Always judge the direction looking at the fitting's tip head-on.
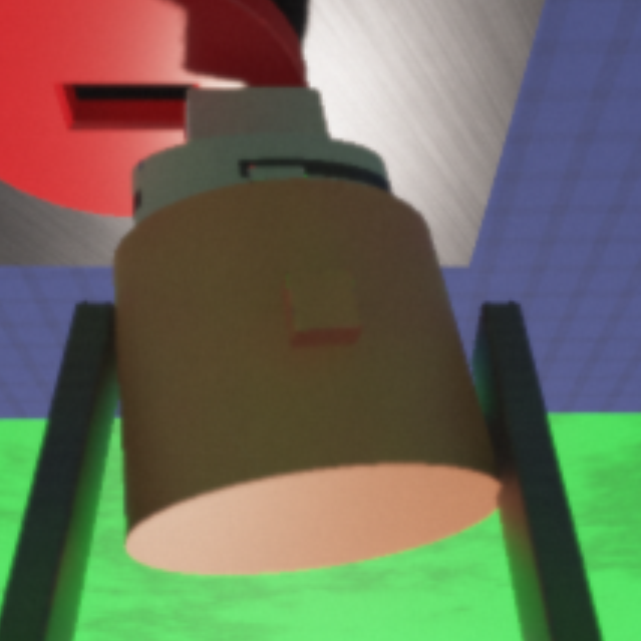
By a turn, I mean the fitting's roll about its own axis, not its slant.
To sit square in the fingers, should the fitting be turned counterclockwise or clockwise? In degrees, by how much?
8 degrees clockwise
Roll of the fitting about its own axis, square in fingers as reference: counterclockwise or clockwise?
counterclockwise
